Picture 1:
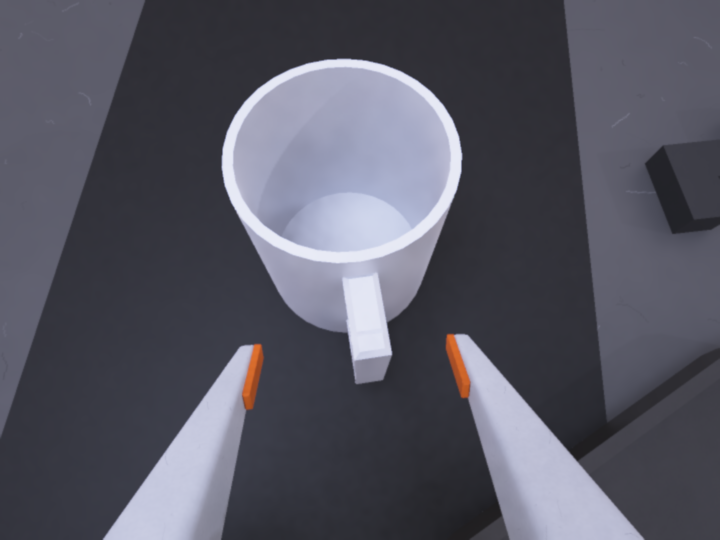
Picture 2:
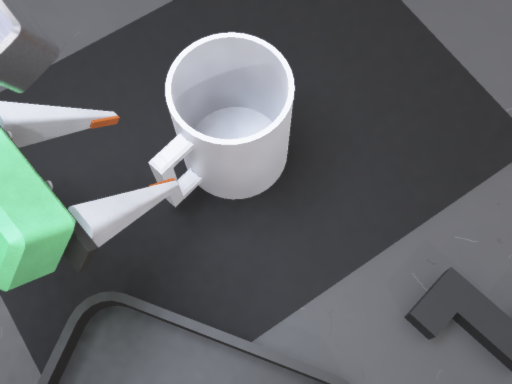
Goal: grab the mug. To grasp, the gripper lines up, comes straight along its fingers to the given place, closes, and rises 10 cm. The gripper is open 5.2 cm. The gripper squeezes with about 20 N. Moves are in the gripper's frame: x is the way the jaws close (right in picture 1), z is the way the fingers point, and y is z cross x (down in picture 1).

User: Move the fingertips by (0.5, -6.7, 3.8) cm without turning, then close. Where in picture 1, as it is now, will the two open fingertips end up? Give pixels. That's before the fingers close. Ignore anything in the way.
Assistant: (267, 75) and (451, 68)

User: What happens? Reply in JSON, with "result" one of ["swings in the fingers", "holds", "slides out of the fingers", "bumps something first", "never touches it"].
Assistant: {"result": "never touches it"}

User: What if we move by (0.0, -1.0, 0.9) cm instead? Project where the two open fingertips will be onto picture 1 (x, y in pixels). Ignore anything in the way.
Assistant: (262, 303) and (441, 294)

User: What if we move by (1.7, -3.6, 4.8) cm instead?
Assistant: (320, 171) and (474, 164)

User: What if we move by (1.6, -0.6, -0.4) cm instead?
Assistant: (318, 341) and (510, 331)

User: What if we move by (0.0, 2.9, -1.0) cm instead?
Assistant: (271, 450) and (447, 441)
